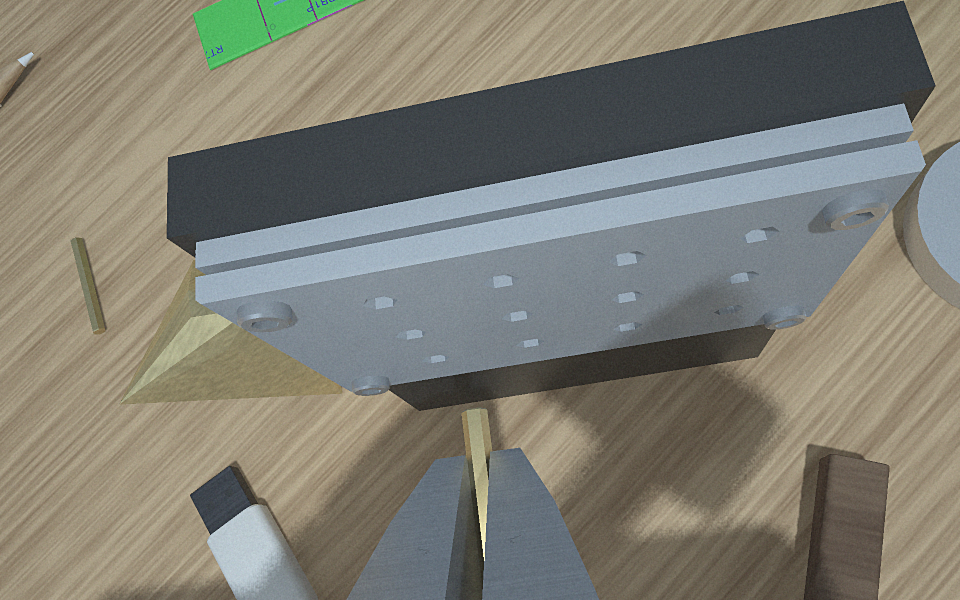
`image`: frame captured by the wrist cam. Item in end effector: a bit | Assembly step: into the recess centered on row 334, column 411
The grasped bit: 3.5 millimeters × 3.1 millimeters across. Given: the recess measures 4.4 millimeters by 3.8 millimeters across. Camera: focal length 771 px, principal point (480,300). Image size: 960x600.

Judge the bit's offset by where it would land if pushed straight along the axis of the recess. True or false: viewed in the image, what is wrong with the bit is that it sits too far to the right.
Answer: True

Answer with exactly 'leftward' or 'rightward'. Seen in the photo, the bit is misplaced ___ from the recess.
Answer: rightward

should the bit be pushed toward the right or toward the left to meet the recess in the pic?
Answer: toward the left

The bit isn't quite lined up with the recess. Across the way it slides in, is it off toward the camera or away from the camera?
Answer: away
